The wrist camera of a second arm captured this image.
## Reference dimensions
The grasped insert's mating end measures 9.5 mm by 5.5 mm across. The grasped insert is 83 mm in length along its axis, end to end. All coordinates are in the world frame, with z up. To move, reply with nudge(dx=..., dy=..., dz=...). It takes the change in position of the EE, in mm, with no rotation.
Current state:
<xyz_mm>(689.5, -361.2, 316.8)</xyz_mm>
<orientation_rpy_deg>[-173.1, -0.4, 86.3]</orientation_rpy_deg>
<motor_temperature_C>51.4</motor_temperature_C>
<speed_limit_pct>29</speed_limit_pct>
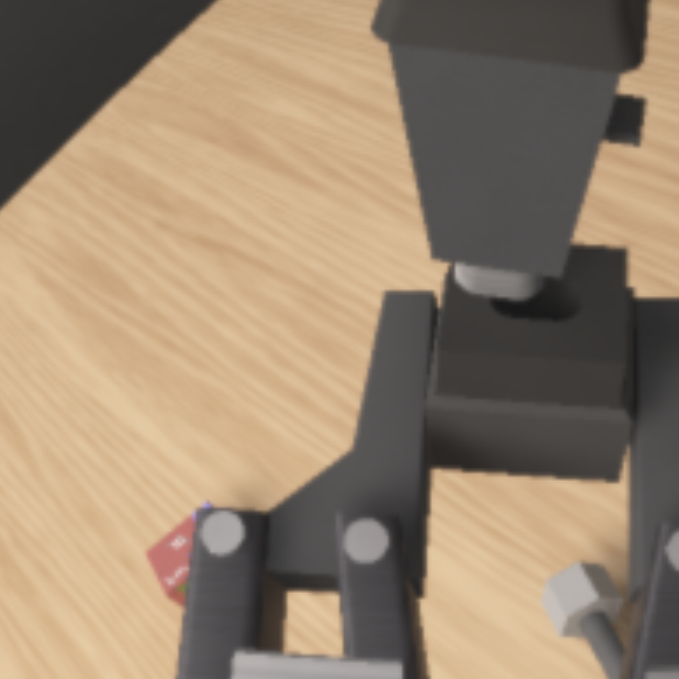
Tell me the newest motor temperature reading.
51.4 C
